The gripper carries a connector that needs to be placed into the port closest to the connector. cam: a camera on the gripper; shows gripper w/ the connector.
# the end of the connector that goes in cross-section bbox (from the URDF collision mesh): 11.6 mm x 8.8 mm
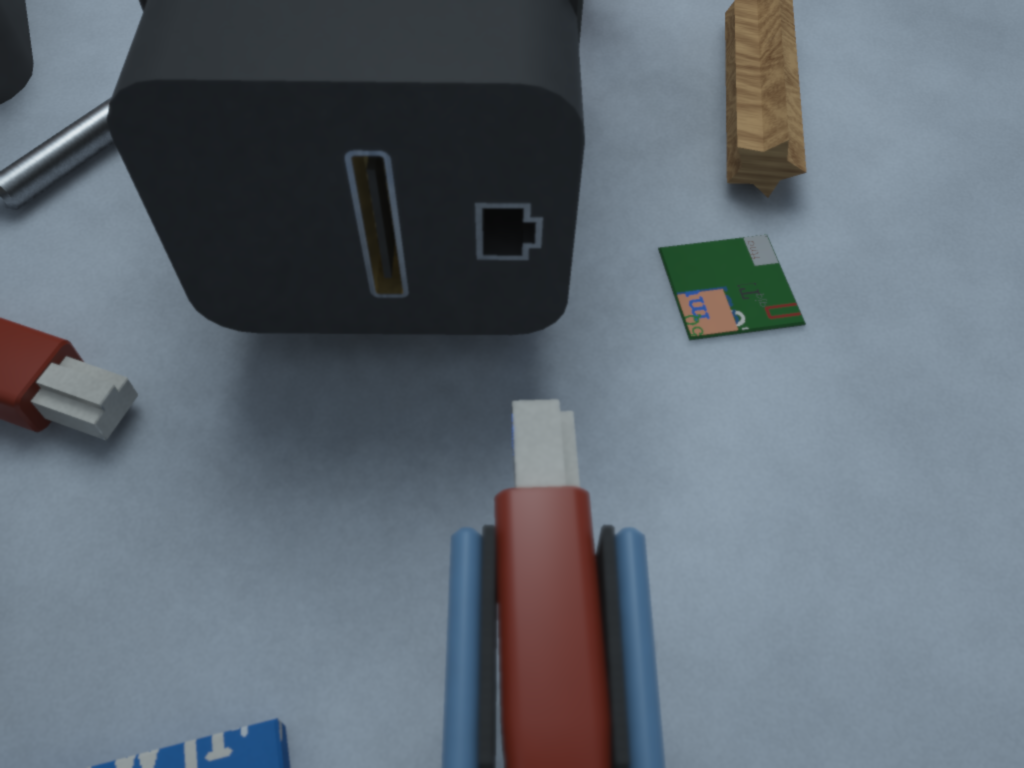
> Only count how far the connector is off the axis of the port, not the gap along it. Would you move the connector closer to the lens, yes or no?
No
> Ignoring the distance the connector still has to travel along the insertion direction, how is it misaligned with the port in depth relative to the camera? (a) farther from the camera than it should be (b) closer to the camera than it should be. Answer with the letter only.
b
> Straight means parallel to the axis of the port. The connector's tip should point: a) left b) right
b
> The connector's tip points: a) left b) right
a
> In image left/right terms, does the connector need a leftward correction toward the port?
Yes
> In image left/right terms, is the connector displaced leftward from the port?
No
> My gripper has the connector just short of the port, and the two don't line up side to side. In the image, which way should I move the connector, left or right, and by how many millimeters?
Left, 5.0 mm
